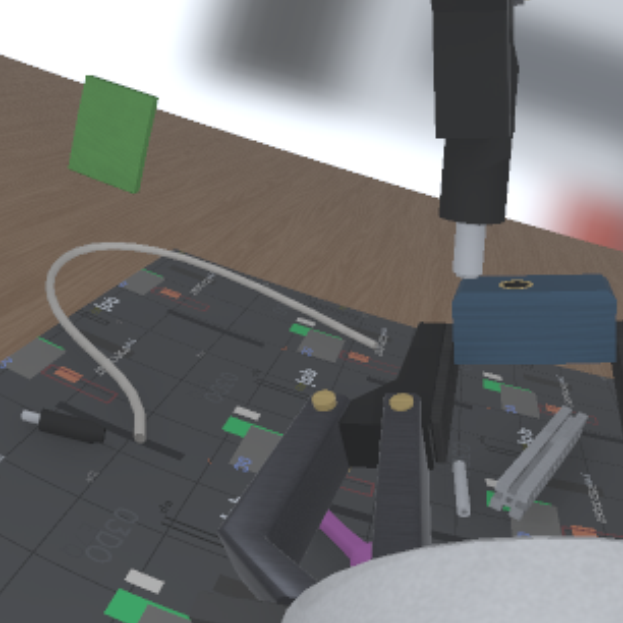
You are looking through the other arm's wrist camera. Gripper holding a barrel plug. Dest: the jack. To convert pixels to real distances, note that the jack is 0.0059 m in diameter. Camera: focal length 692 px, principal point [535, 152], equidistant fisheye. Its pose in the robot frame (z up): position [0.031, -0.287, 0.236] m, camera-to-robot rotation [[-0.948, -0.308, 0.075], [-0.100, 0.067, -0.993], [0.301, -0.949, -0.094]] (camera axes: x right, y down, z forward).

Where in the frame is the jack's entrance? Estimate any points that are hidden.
[515, 284]
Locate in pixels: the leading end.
[467, 276]
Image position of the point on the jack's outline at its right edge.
[529, 284]
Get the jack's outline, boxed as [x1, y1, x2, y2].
[502, 281, 529, 288]
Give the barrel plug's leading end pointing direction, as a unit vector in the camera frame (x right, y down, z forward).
[-0.09, 0.99, 0.06]
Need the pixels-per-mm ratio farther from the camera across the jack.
1.1
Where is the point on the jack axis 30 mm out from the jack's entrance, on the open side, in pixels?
[513, 149]
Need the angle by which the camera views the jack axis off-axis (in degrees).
75°
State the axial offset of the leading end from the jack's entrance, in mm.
8.1 mm
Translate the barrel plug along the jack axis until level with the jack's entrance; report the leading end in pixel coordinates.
[468, 317]
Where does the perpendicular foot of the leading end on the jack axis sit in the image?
[515, 249]
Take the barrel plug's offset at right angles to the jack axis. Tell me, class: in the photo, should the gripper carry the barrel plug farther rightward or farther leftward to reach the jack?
It should carry it farther rightward.
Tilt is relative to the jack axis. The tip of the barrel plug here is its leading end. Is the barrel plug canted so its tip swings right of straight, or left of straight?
Left
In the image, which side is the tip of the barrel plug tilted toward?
Left
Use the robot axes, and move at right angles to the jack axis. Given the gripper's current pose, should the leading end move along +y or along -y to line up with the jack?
-y
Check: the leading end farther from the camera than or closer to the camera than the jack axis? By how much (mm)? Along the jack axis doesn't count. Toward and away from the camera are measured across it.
Closer, 23.7 mm
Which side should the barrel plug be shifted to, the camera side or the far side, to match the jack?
The far side, 23.7 mm.
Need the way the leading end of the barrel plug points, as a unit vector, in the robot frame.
[-0.21, 0.01, -0.98]
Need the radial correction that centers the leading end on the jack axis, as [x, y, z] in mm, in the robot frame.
[-5.5, -25.0, 1.8]
